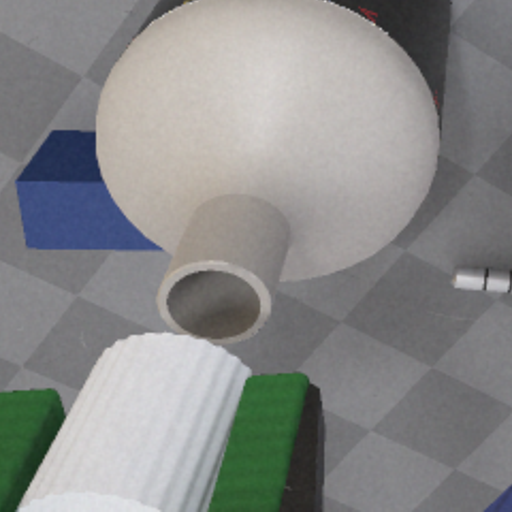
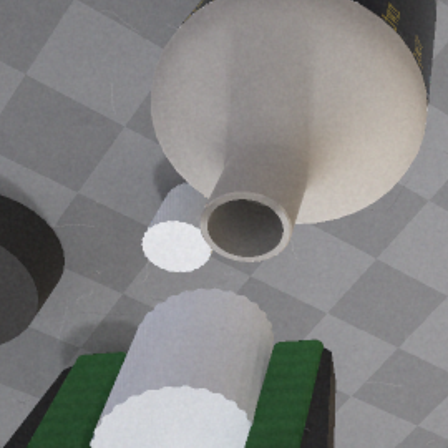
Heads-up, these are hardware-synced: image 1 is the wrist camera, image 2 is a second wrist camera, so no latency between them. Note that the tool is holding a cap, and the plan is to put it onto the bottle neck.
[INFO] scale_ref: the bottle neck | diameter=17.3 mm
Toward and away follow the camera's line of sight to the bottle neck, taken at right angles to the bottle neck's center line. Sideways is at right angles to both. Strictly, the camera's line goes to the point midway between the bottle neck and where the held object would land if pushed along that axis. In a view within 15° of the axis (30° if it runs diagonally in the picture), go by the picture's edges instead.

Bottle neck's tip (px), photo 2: [245, 228]

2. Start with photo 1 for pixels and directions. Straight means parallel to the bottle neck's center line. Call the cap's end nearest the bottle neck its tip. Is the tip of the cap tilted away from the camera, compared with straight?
No
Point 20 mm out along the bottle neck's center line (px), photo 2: [212, 310]
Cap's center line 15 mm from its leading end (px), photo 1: [129, 499]
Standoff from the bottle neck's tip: 20.9 mm
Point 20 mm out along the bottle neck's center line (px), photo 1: [174, 415]

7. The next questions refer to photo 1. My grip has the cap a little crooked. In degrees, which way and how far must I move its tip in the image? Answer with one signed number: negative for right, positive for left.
4°
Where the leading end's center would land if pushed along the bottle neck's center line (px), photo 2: [240, 254]

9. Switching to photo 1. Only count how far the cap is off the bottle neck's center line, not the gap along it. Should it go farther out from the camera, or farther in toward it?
Farther out from the camera, 6.5 mm.

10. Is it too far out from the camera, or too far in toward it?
Too far in toward the camera, 6.5 mm.
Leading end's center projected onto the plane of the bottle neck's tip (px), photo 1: [220, 273]
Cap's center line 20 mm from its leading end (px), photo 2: [175, 443]
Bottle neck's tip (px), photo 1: [214, 305]
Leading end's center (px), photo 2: [206, 342]
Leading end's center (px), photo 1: [179, 387]

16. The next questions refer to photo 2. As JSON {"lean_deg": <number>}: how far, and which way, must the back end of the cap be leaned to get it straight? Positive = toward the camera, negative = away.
{"lean_deg": -8}

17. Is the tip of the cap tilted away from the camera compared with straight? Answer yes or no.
yes
